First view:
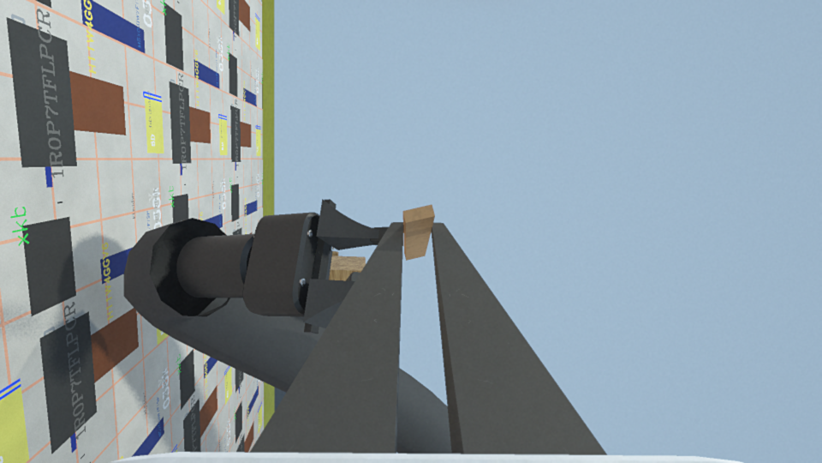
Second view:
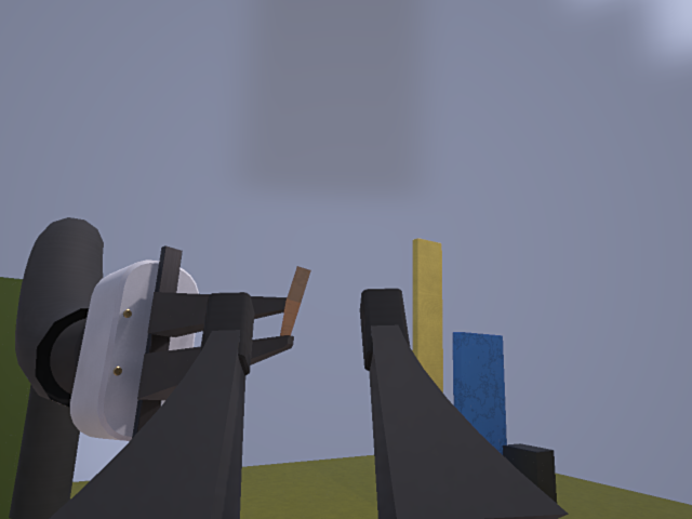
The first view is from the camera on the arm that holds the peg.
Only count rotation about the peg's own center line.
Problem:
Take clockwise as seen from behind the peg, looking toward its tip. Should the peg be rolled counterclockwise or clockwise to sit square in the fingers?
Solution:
clockwise
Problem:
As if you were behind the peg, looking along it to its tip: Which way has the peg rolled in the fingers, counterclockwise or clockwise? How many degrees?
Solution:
14° counterclockwise
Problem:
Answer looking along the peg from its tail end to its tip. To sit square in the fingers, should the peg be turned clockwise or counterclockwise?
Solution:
clockwise
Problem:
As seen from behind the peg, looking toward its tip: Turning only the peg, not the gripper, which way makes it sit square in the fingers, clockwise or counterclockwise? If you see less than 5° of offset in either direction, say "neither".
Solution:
clockwise
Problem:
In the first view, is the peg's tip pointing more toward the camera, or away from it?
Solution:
away
